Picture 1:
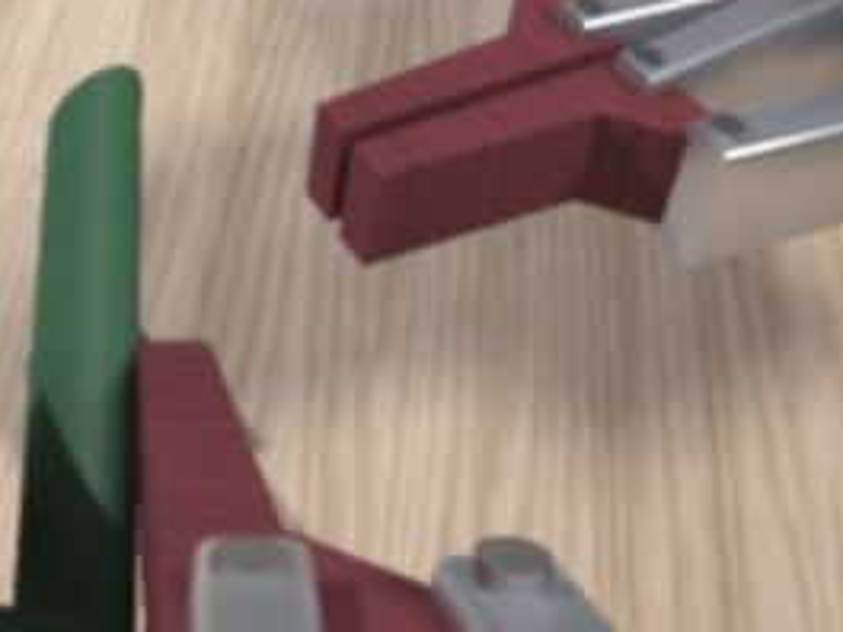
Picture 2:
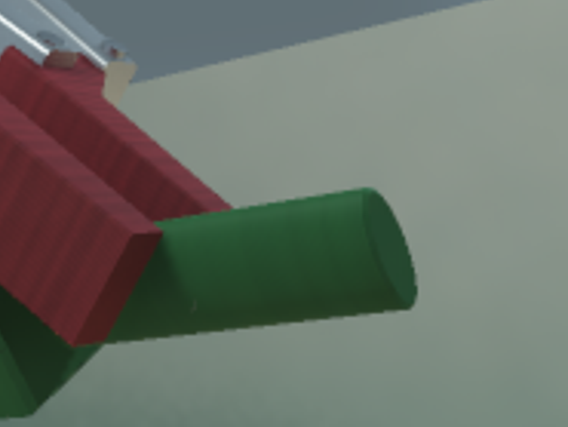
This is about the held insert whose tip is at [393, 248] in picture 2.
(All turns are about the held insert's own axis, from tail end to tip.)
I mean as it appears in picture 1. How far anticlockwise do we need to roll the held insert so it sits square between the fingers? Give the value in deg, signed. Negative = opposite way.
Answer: 27
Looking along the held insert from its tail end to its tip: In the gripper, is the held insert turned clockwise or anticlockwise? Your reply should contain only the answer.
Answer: Clockwise
